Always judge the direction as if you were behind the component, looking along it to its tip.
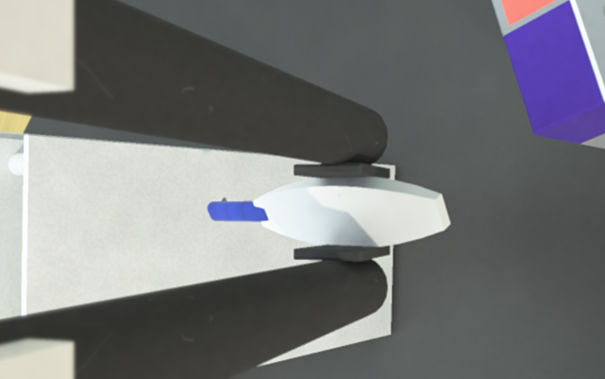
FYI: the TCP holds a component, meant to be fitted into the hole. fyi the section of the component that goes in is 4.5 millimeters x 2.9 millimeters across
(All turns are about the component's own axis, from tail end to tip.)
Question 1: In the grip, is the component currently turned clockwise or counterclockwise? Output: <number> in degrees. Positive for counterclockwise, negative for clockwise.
28
